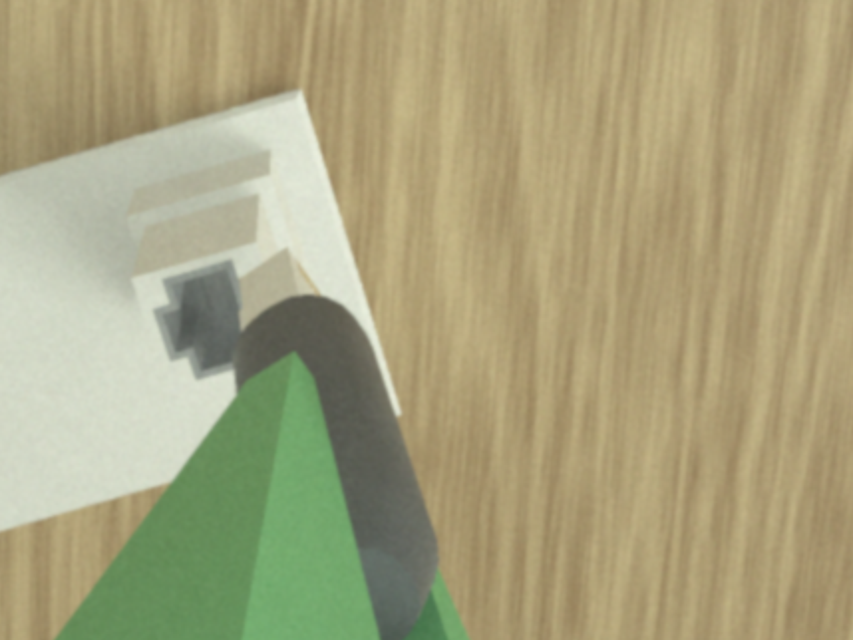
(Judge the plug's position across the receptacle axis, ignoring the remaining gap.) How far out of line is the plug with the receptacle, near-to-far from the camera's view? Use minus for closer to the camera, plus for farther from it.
-7.0 mm
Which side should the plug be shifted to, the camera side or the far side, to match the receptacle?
The far side, 7.0 mm.
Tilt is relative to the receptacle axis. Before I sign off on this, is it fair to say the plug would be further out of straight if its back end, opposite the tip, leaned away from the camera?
No
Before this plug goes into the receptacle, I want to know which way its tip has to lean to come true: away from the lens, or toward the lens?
Toward the lens
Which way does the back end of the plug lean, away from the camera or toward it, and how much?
Toward the camera, 2 degrees.
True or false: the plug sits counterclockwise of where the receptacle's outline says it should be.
True.
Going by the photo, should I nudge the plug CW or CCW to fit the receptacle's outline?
Nudge it 17° CW.
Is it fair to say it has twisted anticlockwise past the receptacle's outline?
Yes
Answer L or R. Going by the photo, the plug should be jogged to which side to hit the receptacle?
L
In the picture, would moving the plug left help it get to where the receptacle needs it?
Yes
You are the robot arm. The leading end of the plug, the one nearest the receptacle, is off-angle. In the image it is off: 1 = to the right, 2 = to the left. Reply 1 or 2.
2
